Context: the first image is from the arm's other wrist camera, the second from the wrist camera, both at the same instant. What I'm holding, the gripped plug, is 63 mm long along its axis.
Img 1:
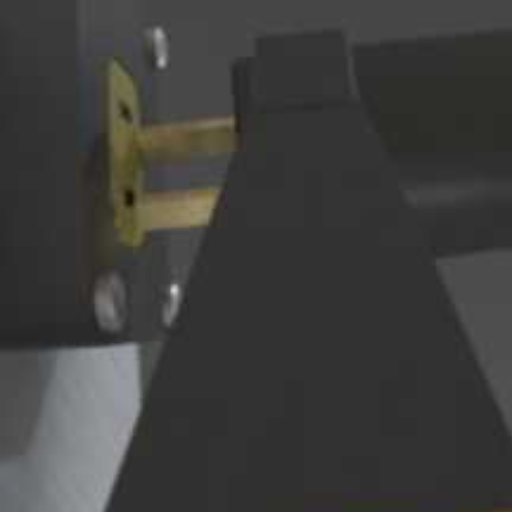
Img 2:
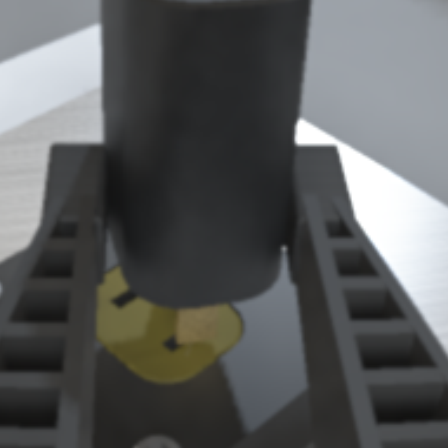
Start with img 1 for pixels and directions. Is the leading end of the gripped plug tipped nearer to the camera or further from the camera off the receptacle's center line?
nearer

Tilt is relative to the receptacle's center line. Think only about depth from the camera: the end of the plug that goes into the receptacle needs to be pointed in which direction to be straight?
Away from the camera

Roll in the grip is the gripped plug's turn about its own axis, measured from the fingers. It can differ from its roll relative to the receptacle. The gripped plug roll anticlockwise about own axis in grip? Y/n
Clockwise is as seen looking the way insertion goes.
yes

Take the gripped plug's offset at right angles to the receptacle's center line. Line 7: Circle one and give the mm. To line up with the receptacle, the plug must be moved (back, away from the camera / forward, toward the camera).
Forward, toward the camera, 3.0 mm

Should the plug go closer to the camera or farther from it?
Closer

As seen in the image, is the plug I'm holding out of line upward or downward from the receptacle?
downward

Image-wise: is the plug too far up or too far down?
Too far down

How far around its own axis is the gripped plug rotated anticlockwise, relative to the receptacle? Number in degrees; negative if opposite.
-29.5

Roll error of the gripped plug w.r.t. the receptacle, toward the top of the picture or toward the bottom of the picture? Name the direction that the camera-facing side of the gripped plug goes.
up

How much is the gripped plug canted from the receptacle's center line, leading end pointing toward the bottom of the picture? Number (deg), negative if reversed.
+1.3
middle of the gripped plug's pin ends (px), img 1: (137, 179)
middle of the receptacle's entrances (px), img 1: (127, 154)
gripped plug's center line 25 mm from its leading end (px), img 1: (306, 160)
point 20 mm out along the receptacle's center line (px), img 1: (265, 141)
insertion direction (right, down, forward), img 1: [-0.99, 0.09, 0.07]
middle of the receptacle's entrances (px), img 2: (156, 315)
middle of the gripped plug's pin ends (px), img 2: (186, 312)
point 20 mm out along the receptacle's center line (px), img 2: (157, 223)
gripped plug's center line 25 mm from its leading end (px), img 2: (191, 190)
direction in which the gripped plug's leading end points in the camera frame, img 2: [-0.01, 0.82, 0.58]
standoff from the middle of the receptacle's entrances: 0.5 mm
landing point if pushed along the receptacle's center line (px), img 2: (185, 314)
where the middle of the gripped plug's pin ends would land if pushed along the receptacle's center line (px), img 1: (134, 179)

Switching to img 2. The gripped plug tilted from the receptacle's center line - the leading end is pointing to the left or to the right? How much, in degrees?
0.4° left
